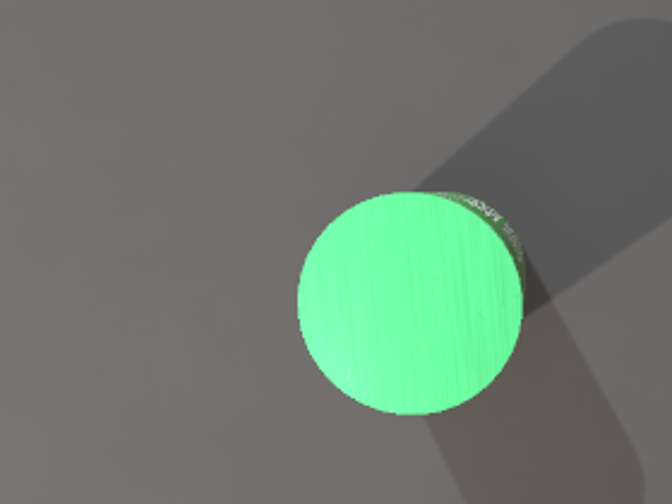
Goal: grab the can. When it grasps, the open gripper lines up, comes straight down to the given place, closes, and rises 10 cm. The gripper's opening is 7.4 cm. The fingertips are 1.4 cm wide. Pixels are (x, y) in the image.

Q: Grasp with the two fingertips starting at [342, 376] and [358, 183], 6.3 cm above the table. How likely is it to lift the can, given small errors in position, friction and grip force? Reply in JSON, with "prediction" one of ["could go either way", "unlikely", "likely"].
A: {"prediction": "could go either way"}
